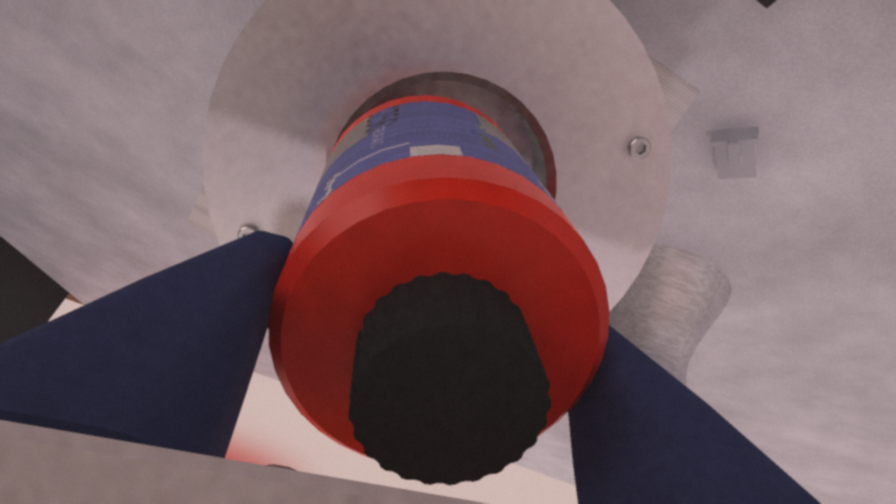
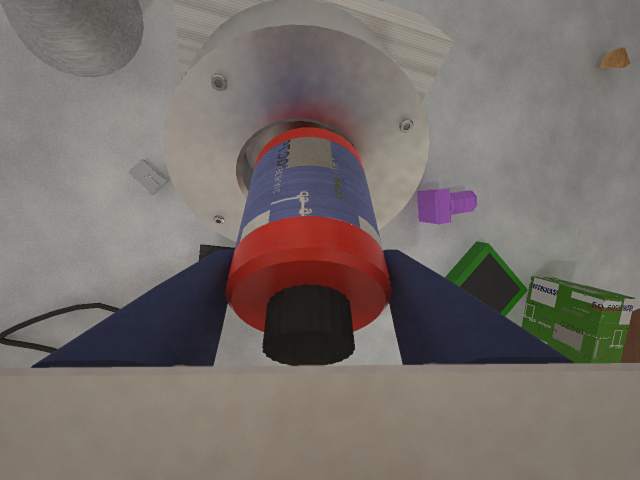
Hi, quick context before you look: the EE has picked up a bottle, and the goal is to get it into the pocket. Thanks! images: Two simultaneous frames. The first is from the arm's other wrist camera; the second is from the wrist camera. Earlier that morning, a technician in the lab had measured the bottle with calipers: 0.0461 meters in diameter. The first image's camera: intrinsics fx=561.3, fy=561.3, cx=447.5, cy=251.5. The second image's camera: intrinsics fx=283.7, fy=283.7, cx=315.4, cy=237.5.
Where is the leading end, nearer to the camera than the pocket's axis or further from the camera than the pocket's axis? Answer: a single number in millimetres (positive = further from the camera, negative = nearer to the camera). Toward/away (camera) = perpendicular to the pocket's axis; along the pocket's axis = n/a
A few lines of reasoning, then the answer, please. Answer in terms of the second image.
The second image: leading end at (309, 177), pocket at (299, 178)
The first image: leading end at (424, 195), pocket at (443, 191)
Let g be the gap along the axis, d the offset away from the second image's camera, and s the offset to the right in the second image
s ≈ 4.2 mm
In the second image it looks -0.3 mm out along the axis: 0.61 g + 0.79 d - 0.02 s = -0.3
In the first image it looks 0.4 mm out along the axis: 0.27 g - 0.89 d - 0.37 s = 0.4
Solving: g = 1.8 mm, d = -1.7 mm
So: -1.7
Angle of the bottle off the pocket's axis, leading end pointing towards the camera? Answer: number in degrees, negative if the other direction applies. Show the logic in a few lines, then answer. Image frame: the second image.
Leading end at (309, 177)
50 mm back along its center line: (309, 272)
If it were straight, that would be at (317, 276)
The difference has a component of 3.9 px nearer to the camera
At about 1.79 px/mm, that's 3.9 / 1.79 = 2.2 mm
Its tail end leans asin(2.2 / 50) = 3° that way, so its leading end points further from the camera
So: -3
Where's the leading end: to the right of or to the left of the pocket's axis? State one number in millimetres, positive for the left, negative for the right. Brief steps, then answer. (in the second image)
Leading end at (309, 177), pocket at (299, 178)
Gap along the axis ≈ 1.7 mm
Pushed straight in, it lands at (309, 174)
Its miss has a component of 9.6 px to the right
Scale that way ≈ 2.31 px/mm
Offset = 9.6 / 2.31 = 4.2 mm
So: -4.2
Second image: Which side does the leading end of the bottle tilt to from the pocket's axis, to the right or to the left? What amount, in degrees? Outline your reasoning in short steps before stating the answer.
Leading end at (309, 177)
50 mm back along its center line: (309, 272)
If it were straight, that would be at (317, 276)
The difference has a component of 8.1 px to the left
At about 3.23 px/mm, that's 8.1 / 3.23 = 2.5 mm
Its tail end leans asin(2.5 / 50) = 3° that way, so its leading end points to the right
So: Right, 3°
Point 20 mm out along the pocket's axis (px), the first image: (446, 218)
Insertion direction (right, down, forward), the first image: [-0.04, -0.37, 0.93]
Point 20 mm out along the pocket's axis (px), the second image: (301, 210)
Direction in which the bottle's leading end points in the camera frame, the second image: [-0.01, -0.73, 0.68]
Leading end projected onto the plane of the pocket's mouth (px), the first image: (424, 193)
